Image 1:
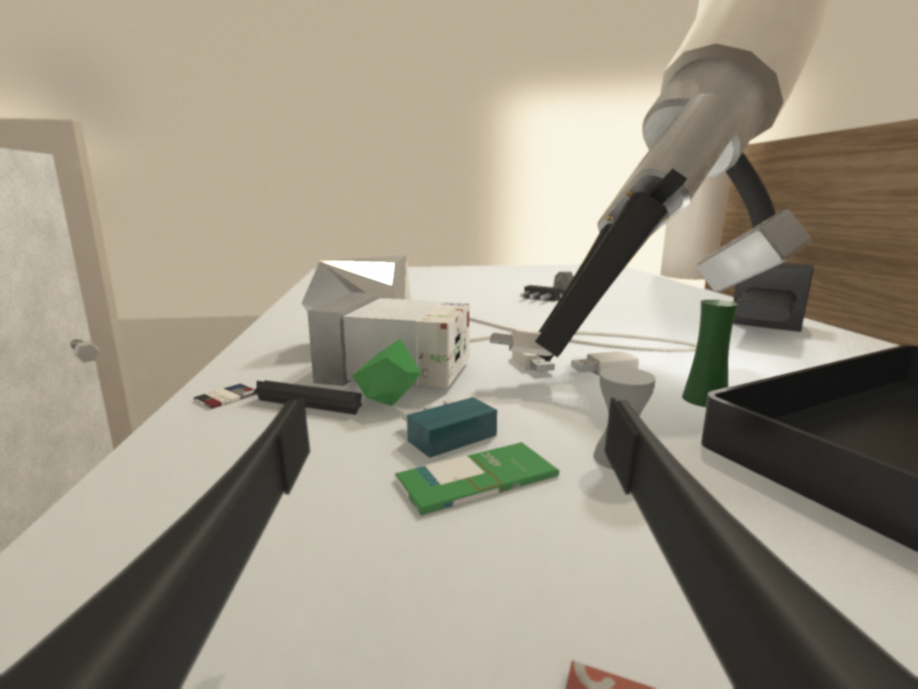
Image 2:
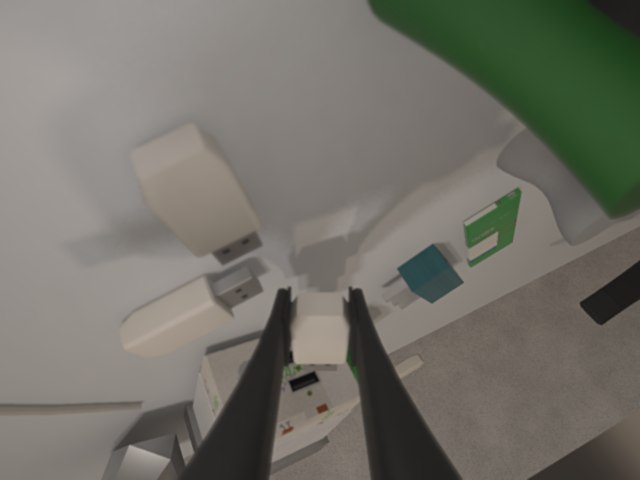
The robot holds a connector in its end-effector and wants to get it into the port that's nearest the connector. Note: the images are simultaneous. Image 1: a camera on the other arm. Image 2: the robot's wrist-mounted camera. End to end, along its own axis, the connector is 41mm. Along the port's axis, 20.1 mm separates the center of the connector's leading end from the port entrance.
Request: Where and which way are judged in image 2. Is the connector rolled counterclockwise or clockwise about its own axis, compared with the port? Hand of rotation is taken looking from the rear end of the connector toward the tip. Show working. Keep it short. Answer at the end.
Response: Across its tip, its midline runs from x=303, y=365 to x=336, y=365
Matched to the port, that would run from x=304, y=372 to x=334, y=358
So it's rolled about 27° clockwise
=> Clockwise
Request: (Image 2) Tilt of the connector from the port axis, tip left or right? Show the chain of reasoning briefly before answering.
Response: Tip at x=320, y=365
30 mm back along its center line: x=320, y=323
If it were straight, that would be at x=347, y=326
The difference has a component of 26.6 px left
At about 3.16 px/mm, that's 26.6 / 3.16 = 8.4 mm
Its rear end leans asin(8.4 / 30) = 16° that way, so its tip points right
=> Right
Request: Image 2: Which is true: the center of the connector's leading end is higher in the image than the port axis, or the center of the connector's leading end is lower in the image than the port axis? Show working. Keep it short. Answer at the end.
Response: Tip at x=320, y=365, port at x=304, y=381
Gap along the axis ≈ 20.1 mm
Pushed straight in, it lands at x=305, y=385
Its miss has a component of 4.2 px toward the bottom of the picture
Scale that way ≈ 2.5 px/mm
Offset = 4.2 / 2.5 = 1.7 mm
=> Lower
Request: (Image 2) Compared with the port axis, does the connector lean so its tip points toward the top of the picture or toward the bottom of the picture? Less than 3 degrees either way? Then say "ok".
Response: ok
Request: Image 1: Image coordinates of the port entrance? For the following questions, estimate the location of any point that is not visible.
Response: x=457, y=338
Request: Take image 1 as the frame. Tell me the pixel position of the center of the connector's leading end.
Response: x=491, y=337
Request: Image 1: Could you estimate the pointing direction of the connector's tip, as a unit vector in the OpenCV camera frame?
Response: [-0.99, -0.13, -0.05]
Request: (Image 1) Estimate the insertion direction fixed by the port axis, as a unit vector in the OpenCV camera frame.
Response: [-0.97, -0.07, 0.23]
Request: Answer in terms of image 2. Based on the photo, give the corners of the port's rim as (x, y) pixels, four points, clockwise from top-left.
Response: x=287, y=381, x=314, y=370, x=319, y=381, x=292, y=392
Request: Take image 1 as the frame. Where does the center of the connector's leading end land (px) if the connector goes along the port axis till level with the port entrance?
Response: x=457, y=335
